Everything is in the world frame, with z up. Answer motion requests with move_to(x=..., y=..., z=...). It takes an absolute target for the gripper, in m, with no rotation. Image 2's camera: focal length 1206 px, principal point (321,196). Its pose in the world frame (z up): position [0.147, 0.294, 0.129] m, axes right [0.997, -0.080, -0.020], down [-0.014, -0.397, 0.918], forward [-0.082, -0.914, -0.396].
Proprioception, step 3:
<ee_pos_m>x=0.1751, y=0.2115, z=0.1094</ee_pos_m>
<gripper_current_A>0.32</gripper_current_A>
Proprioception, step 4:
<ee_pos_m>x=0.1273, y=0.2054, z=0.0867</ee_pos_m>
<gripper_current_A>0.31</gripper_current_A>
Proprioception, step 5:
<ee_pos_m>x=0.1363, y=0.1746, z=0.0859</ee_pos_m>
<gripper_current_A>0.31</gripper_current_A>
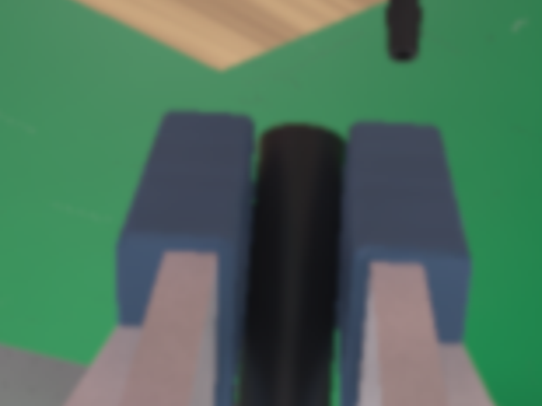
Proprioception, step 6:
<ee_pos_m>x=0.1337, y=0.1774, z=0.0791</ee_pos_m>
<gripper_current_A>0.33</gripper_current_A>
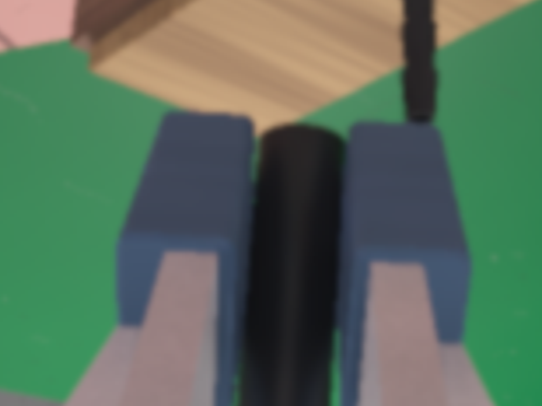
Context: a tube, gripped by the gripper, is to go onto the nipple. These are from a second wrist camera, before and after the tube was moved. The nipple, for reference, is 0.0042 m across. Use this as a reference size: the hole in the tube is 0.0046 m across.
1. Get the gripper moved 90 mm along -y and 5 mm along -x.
move_to(x=0.1287, y=0.0874, z=0.0791)
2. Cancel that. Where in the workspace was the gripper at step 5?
x=0.1363, y=0.1746, z=0.0859
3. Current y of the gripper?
0.1774 m
